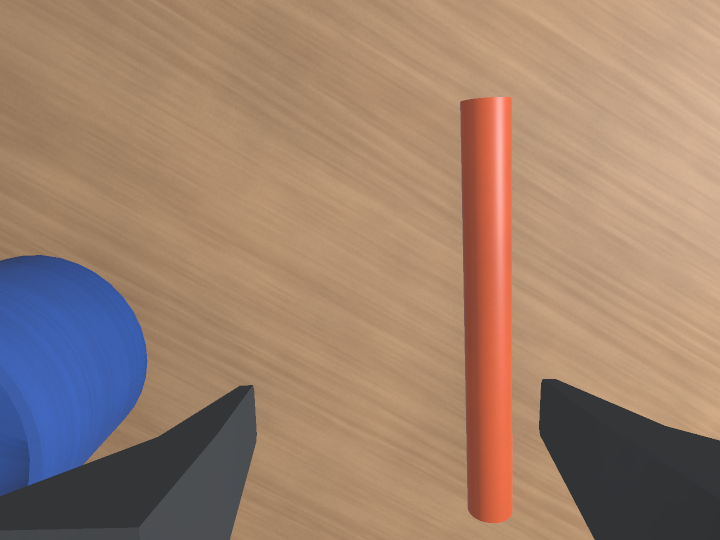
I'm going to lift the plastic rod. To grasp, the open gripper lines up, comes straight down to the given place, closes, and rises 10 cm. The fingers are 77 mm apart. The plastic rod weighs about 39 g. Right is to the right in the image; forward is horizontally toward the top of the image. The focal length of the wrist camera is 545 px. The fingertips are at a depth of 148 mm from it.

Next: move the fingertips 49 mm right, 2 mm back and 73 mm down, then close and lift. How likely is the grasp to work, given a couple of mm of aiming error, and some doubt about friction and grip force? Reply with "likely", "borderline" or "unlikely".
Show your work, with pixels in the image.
Open fingertips: (409, 335) and (600, 331)
Their height above the table: 4 mm
Way in: clear.
The fingers overlap it by 14 mm from their tips.
Width at the pads: 17 mm
Once gripped, the pads press on it head-on.
Weight: about 39 g
Center of mass: (487, 319), 8 mm horizontally from the middle of where it's gripped
The pads can hold that.
Answer: likely
